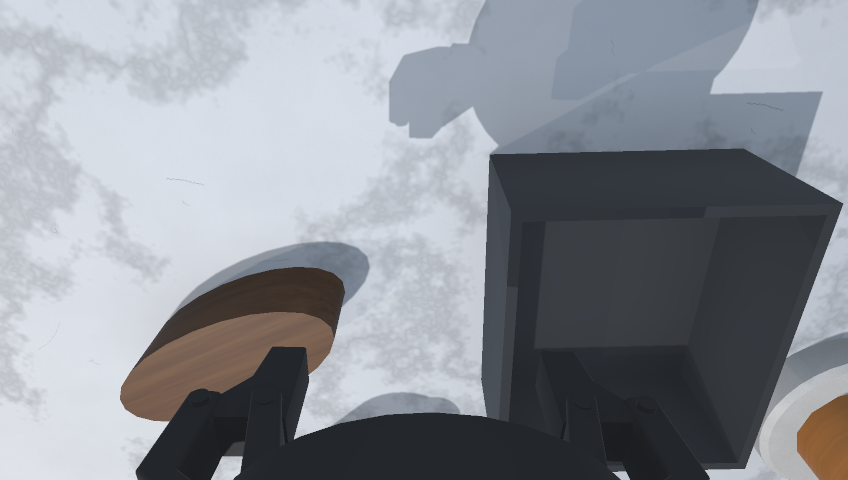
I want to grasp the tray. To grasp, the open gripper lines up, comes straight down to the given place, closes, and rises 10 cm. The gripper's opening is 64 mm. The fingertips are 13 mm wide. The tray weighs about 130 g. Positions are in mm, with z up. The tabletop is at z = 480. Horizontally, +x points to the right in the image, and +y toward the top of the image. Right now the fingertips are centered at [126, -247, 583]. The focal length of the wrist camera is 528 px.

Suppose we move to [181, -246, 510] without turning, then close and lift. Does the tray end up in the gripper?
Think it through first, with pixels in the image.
Open fingertips: [479, 238] and [637, 242]
Their height above the table: 30 mm
Way in: clear.
The fingers overlap it by 30 mm from their tips.
Width at the pads: 5 mm
Once gripped, the pads press on it about 5° from head-on.
Weight: about 130 g
Center of mass: [613, 303], 64 mm horizontally from the middle of where it's gripped
The pads can hold that.
Answer: Yes.
